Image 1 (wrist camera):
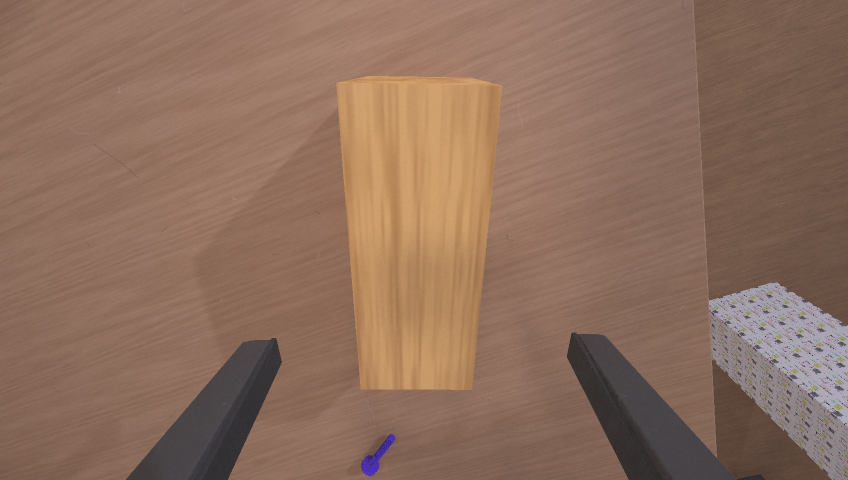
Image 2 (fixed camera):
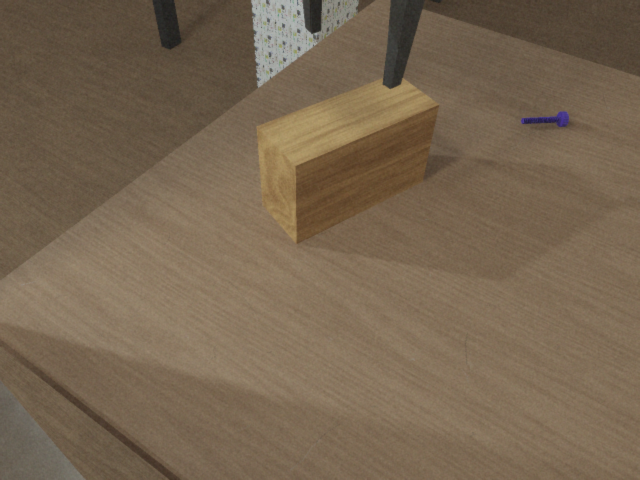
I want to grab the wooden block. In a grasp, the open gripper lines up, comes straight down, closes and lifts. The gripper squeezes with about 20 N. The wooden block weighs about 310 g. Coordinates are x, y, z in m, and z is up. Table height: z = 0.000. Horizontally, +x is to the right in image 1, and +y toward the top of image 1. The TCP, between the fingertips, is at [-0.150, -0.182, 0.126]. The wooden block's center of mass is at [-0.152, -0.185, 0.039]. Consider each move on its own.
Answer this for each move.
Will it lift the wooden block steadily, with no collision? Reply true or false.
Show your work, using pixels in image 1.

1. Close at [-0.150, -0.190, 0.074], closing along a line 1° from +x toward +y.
Open fingertips: [327, 274] and [517, 271]
Their height above the table: 0.074 m
Way in: clear.
The fingers overlap it by 0.004 m from their tips.
Width at the pads: 0.050 m
Once gripped, the pads press on it head-on.
Weight: about 310 g
Center of mass: [418, 226], 0.005 m horizontally from the middle of where it's gripped
The pads can hold that.
Answer: true

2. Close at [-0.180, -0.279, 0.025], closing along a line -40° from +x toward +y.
Open fingertips: [323, 325] and [421, 384]
Their height above the table: 0.025 m
Way in: clear.
Between the pads: nothing. They close 0.020 m to the side of it.
Answer: false

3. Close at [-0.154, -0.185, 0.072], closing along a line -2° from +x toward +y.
Open fingertips: [317, 255] and [508, 261]
Their height above the table: 0.072 m
Way in: clear.
The fingers overlap it by 0.007 m from their tips.
Width at the pads: 0.050 m
Once gripped, the pads press on it head-on.
Weight: about 310 g
Center of mass: [418, 226], 0.002 m horizontally from the middle of where it's gripped
The pads can hold that.
Answer: true

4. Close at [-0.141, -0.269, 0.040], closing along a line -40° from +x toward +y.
Open fingertips: [385, 327] and [484, 391]
Their height above the table: 0.040 m
Way in: a finger hits the wooden block at [372, 387].
Answer: false

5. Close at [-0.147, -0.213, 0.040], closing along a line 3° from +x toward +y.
Open fingertips: [354, 282] and [502, 274]
Their height above the table: 0.040 m
Way in: clear.
The fingers overlap it by 0.039 m from their tips.
Width at the pads: 0.050 m
Once gripped, the pads press on it head-on.
Weight: about 310 g
Center of mass: [418, 226], 0.029 m horizontally from the middle of where it's gripped
The pads can hold that.
Answer: true

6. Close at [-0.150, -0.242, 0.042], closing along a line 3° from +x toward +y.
Open fingertips: [351, 329] and [492, 321]
Their height above the table: 0.042 m
Way in: clear.
The fingers overlap it by 0.036 m from their tips.
Width at the pads: 0.050 m
Once gripped, the pads press on it head-on.
Weight: about 310 g
Center of mass: [418, 226], 0.057 m horizontally from the middle of where it's gripped
The pads can hold that.
Answer: true
